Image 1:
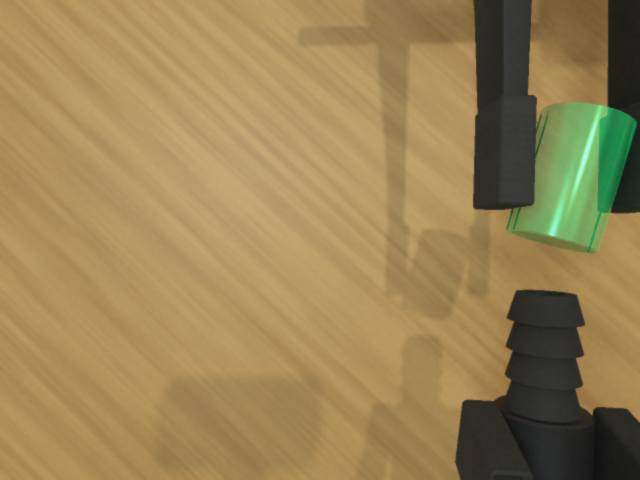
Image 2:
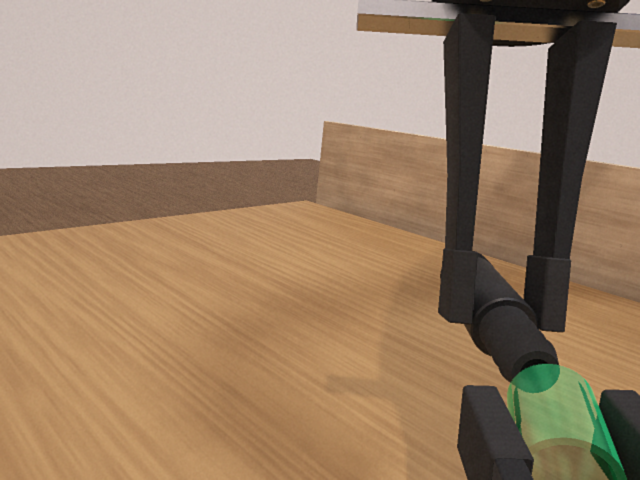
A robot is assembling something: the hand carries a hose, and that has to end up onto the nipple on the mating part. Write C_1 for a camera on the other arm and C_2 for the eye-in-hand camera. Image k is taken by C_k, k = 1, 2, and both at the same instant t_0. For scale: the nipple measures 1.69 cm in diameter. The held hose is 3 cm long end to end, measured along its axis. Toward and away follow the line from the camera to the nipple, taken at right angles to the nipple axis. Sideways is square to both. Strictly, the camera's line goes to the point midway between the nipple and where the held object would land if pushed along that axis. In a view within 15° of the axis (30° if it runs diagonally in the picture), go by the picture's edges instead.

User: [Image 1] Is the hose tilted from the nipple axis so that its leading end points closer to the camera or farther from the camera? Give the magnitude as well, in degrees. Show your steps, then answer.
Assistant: If it were straight, the hose would be seen about 90° from end-on
It's seen about 96° from end-on
Its tail end leans 96 - 90 = 6° farther from the camera, so its leading end points closer to the camera
Answer: Closer, 6 degrees

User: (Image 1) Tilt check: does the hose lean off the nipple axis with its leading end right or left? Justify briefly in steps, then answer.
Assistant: Leading end at [549, 241]
30 mm back along its center line: [586, 119]
If it were straight, that would be at [553, 114]
The difference has a component of 33.3 px right
At about 4.76 px/mm, that's 33.3 / 4.76 = 7.0 mm
Its tail end leans asin(7.0 / 30) = 13° that way, so its leading end points left
Answer: Left

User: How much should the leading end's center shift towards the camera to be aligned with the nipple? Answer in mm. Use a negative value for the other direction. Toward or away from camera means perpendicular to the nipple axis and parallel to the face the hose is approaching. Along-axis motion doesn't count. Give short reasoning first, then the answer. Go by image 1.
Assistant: Image 1: leading end at [549, 241], nipple at [545, 293]
Image 2: leading end at [549, 400], nipple at [535, 372]
Let g be the gap along the axis, d the offset away from image 1's camera, and s the offset to the right in image 1
s ≈ 0.4 mm
In image 1 it looks 12.2 mm out along the axis: 0.99 g + 0.1 d = 12.2
In image 2 it looks -1.1 mm across the axis (right is positive): -0.89 d - 0.45 s = -1.1
Solving: g = 12.2 mm, d = 1.0 mm
Answer: 1.0
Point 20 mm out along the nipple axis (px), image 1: [548, 208]
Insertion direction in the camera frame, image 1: [-0.03, 1.00, 0.02]
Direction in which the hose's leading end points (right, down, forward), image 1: [-0.28, 0.96, 0.01]
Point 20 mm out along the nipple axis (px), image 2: [567, 416]
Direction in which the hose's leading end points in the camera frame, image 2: [0.31, -0.25, 0.92]
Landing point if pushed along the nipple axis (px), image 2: [532, 374]
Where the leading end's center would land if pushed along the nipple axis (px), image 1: [547, 292]

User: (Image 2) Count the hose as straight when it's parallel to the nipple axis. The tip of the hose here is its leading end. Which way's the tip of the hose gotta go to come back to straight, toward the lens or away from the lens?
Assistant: Toward

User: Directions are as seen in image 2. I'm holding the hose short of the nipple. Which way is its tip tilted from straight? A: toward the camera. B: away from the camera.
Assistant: B
